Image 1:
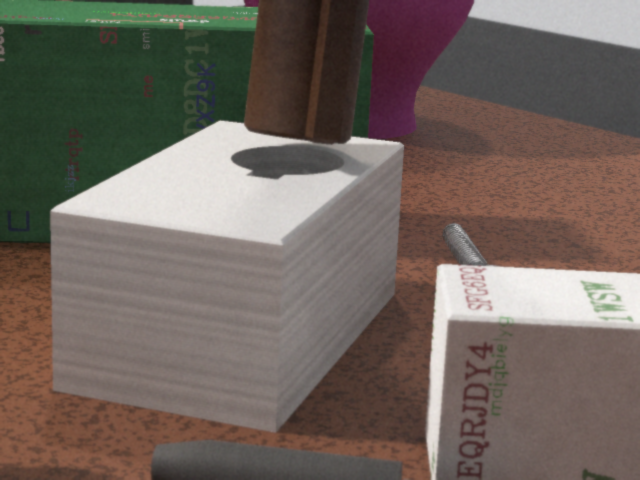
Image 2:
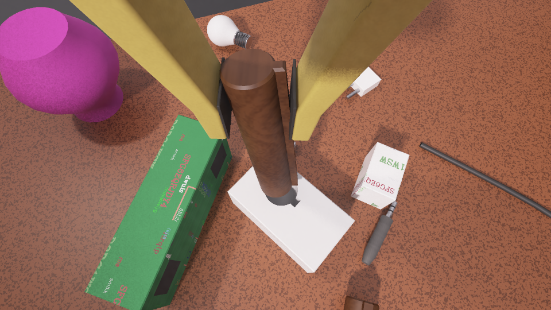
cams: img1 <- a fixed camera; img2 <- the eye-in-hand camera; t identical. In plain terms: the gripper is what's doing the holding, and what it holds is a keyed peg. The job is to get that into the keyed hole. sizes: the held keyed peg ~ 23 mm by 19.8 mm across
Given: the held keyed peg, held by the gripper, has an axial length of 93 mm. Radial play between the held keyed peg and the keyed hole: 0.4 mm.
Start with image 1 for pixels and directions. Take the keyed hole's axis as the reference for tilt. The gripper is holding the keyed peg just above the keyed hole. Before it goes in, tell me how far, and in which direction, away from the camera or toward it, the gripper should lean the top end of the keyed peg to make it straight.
10 degrees, toward the camera
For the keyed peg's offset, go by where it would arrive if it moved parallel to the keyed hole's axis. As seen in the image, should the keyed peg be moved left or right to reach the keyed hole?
Left
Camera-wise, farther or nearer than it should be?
Farther
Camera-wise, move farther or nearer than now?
Nearer
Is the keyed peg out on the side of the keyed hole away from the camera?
Yes
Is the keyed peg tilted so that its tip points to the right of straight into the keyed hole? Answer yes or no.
no
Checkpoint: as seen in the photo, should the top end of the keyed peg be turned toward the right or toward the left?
left
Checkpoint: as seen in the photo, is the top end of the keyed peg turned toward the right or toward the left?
right
